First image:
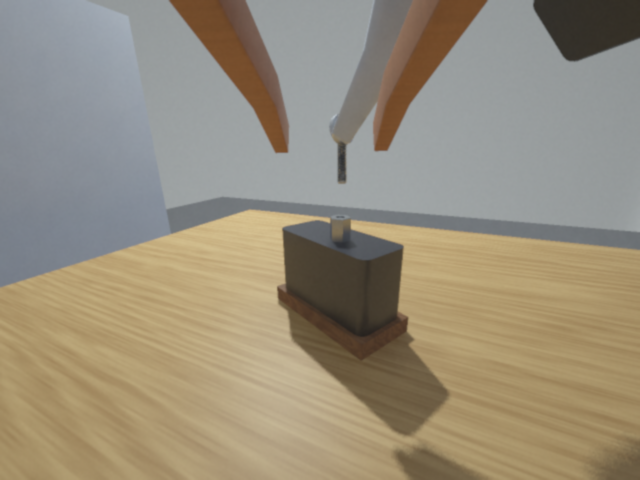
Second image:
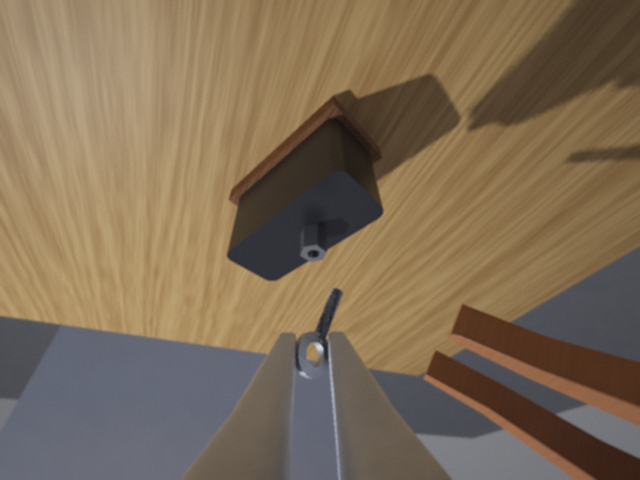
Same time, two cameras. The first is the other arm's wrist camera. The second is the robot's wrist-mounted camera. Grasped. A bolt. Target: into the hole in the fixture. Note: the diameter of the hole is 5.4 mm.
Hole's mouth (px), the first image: (340, 216)
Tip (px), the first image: (342, 182)
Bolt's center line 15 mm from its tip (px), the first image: (341, 154)
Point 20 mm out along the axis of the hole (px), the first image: (340, 181)
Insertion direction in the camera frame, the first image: [0.01, 0.94, 0.34]
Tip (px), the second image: (337, 291)
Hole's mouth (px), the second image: (313, 254)
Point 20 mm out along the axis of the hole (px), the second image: (314, 291)
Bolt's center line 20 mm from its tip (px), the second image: (320, 334)
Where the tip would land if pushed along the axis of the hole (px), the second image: (334, 252)
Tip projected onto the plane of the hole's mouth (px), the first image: (341, 221)
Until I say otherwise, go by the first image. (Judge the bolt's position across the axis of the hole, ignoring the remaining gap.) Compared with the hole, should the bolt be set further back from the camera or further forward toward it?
Further back
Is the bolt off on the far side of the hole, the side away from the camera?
No
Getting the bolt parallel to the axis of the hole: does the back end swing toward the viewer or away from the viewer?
Toward
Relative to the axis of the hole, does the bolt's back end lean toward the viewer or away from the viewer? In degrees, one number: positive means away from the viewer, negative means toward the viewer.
22
